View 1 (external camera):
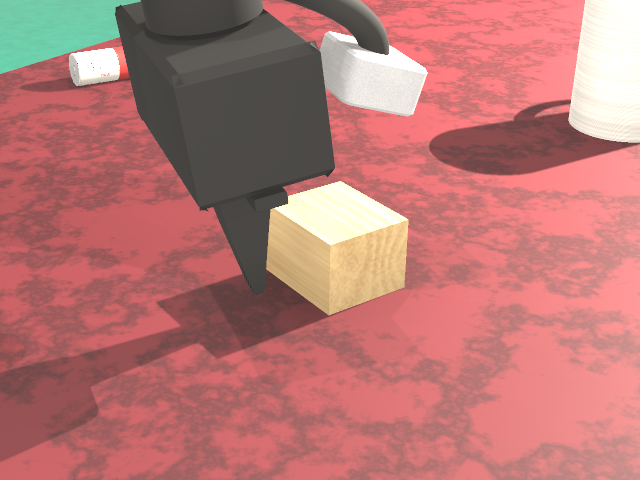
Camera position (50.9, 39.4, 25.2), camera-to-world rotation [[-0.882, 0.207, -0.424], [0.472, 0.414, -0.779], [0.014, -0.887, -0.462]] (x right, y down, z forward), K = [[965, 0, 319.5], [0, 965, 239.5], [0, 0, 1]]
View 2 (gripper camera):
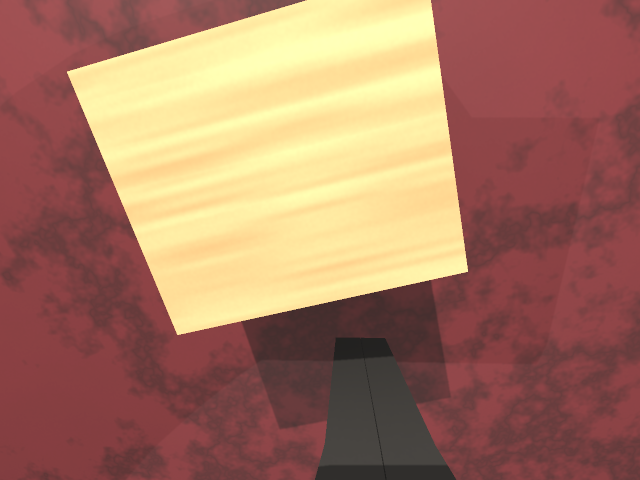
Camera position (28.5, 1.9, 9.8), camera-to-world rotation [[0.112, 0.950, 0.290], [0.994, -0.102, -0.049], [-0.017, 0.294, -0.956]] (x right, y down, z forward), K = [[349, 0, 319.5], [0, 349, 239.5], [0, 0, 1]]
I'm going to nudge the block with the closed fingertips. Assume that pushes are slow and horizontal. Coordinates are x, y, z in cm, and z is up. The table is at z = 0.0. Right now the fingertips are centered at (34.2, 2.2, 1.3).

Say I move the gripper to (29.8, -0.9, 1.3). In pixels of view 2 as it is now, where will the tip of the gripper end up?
(221, 202)

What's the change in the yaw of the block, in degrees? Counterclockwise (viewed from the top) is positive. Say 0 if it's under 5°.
-33
